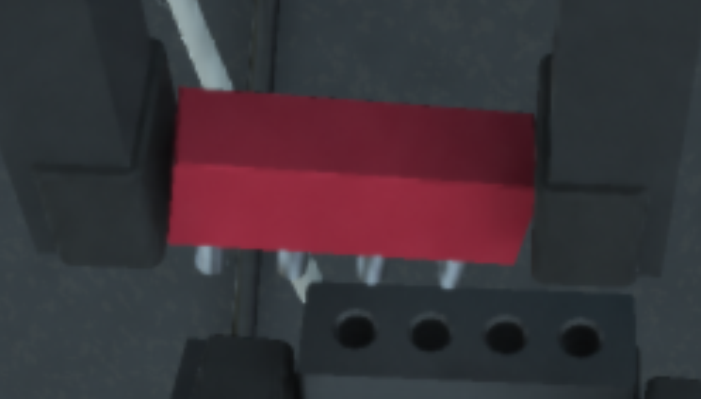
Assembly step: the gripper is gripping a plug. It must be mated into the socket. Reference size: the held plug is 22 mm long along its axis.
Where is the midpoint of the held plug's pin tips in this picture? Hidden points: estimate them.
(331, 268)
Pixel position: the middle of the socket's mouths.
(468, 333)
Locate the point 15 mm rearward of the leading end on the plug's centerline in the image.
(350, 182)
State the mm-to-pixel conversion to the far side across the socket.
8.1
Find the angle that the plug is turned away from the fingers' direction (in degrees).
10°
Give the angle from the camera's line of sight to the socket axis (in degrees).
31°
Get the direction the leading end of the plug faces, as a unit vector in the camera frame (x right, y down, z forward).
[-0.18, 0.56, 0.81]
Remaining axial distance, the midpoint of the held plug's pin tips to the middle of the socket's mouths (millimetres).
12.5 mm
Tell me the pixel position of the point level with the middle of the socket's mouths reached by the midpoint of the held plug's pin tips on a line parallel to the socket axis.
(338, 333)
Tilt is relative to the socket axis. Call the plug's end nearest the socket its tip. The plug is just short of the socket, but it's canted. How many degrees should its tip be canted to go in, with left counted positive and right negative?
-10°
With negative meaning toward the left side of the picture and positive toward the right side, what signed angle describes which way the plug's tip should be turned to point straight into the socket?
+10°
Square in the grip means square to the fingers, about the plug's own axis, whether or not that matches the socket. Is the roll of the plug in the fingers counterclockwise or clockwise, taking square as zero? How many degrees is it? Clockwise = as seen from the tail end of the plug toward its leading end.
counterclockwise, 6°
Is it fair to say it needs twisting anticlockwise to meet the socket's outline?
No
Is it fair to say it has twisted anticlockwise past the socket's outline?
Yes
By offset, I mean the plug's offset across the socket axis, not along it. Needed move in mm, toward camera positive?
1.0 mm
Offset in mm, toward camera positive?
-1.0 mm
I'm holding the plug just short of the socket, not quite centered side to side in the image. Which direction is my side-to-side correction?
Rightward.
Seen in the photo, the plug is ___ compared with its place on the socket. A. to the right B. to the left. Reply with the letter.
B
